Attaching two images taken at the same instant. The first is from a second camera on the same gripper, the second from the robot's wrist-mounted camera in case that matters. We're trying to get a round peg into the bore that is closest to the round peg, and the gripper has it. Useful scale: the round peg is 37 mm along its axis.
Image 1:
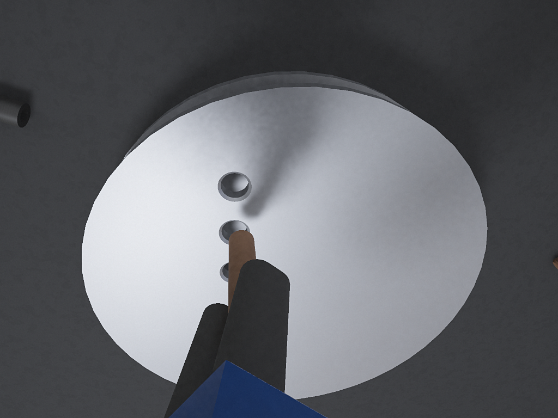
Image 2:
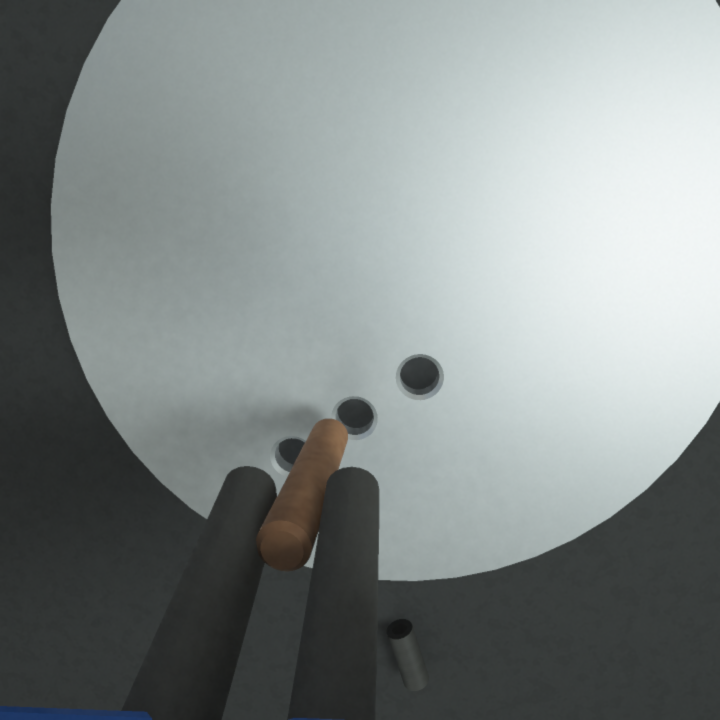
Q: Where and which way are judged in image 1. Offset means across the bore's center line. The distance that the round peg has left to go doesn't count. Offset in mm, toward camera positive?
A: 3.6 mm

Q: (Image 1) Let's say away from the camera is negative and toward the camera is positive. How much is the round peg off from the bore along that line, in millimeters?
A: +3.6 mm

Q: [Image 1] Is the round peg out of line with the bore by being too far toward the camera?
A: Yes

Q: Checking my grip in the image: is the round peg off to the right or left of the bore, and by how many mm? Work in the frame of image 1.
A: Right, 2.0 mm

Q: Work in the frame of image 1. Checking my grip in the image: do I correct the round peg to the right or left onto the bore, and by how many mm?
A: Left, 2.0 mm

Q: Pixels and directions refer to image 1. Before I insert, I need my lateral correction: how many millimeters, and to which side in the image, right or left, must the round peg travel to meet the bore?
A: 2.0 mm, left

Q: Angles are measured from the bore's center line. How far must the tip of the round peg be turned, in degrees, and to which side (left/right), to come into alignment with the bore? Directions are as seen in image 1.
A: 2 degrees, right

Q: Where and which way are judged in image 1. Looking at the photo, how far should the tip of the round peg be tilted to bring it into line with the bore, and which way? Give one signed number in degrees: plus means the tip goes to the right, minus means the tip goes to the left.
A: 2°

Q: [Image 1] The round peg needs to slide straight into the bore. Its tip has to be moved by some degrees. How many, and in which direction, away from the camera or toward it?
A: 2 degrees, toward the camera.
